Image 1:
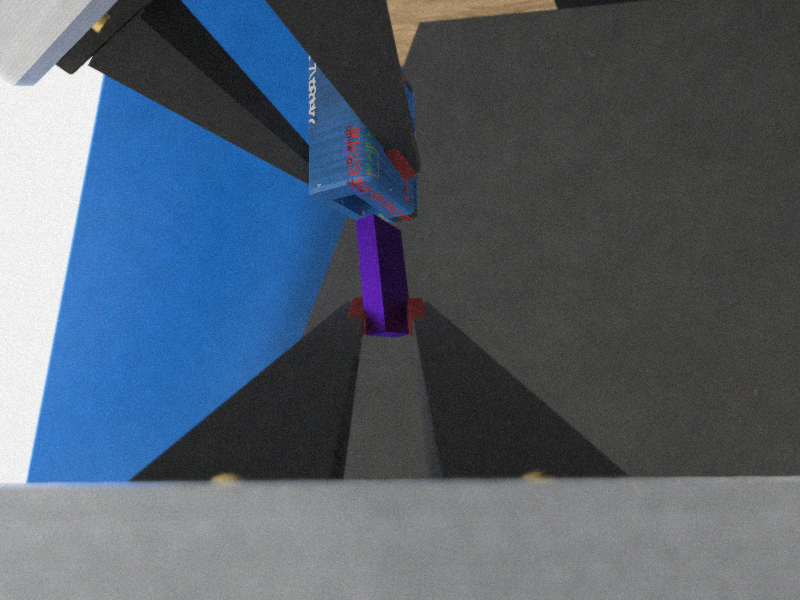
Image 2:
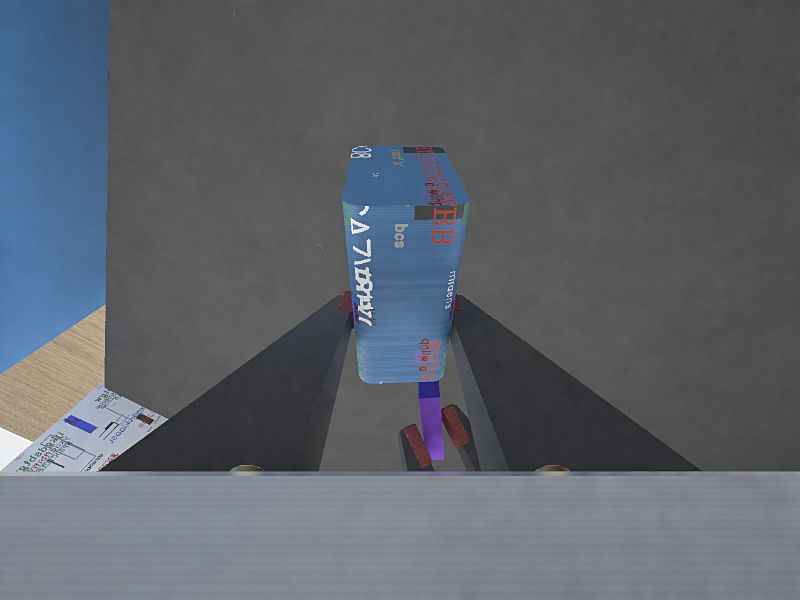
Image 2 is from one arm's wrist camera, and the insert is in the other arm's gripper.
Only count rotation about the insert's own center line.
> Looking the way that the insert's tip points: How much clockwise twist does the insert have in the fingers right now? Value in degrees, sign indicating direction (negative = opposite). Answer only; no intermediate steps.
-32

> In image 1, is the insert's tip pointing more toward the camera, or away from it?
Away
